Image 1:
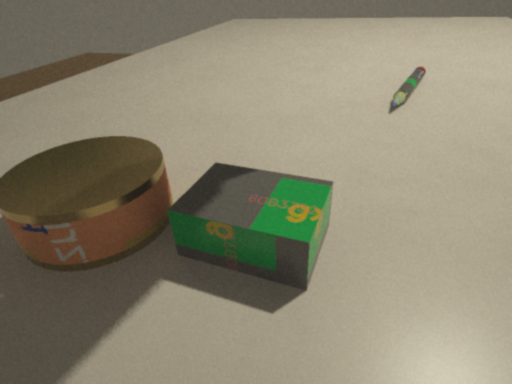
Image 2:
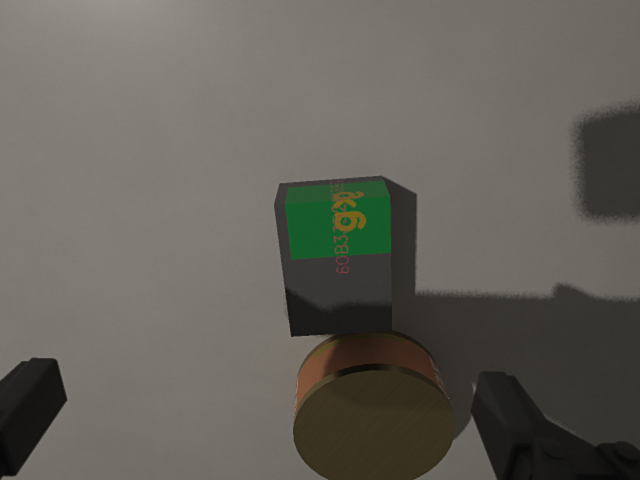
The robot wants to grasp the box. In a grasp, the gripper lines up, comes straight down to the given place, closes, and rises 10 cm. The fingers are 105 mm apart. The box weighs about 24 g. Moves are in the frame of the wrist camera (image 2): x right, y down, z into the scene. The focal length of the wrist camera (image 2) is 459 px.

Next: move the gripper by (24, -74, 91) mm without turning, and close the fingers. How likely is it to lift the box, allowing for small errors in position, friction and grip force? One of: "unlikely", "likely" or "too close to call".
unlikely

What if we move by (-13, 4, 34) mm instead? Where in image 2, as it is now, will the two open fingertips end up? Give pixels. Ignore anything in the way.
(82, 359) and (401, 369)

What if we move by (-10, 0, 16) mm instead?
(59, 362) and (420, 373)
